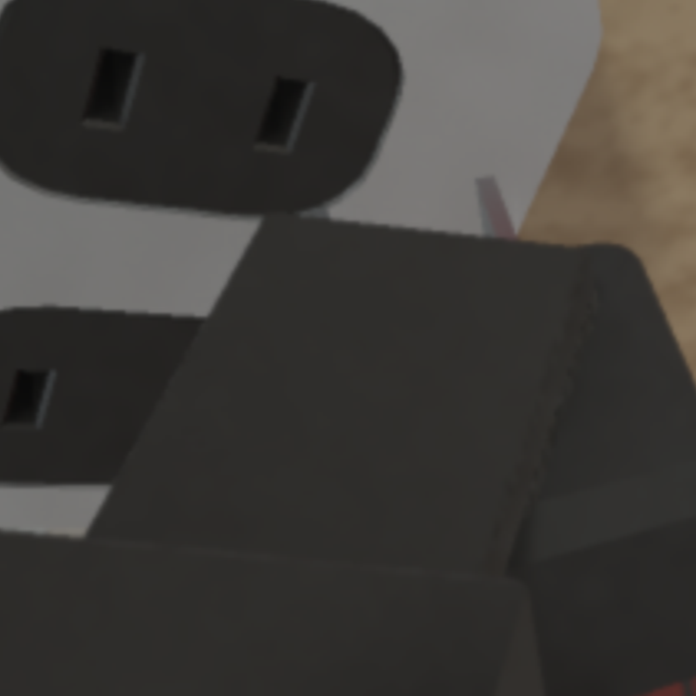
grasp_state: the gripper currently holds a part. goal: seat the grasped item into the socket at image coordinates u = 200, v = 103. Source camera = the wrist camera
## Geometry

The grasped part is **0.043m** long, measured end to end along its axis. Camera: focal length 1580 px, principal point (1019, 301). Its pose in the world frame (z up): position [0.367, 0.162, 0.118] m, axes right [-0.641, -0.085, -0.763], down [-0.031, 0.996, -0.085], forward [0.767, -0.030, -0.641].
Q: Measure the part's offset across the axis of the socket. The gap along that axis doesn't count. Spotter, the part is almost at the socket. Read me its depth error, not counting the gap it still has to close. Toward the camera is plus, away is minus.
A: -3.4 mm

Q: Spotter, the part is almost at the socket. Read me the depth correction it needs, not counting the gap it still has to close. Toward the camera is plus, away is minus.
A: +3.4 mm

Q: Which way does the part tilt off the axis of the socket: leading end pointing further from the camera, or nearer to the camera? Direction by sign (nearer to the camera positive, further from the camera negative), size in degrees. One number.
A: -2.0

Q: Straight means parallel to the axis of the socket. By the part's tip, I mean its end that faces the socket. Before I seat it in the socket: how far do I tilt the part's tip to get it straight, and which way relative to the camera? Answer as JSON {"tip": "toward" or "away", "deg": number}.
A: {"tip": "toward", "deg": 2.0}

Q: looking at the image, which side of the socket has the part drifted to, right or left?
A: right

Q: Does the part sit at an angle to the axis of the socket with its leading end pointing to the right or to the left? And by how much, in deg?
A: left, 1.0 degrees

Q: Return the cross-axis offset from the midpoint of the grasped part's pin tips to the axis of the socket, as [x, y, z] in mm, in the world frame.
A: [1.4, 1.6, 13.4]

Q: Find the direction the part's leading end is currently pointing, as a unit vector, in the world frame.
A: [0.76, -0.65, 0.00]

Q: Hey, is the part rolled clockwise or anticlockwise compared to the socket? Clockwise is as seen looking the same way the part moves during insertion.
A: anticlockwise

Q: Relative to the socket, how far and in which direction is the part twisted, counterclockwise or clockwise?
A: It's twisted 24.0° counterclockwise.

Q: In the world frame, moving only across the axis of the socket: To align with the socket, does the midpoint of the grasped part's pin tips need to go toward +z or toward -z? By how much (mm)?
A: +z, 13.4 mm

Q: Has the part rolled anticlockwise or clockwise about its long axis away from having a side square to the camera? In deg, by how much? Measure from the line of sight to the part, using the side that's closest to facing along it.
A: clockwise, 4.8 degrees

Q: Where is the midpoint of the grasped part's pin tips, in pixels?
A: (407, 219)

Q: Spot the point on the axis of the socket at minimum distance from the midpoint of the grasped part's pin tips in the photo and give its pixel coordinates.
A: (221, 218)

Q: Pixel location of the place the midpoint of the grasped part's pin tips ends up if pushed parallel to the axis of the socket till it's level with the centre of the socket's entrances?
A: (376, 109)

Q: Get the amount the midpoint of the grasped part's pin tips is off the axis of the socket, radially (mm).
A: 13.5 mm
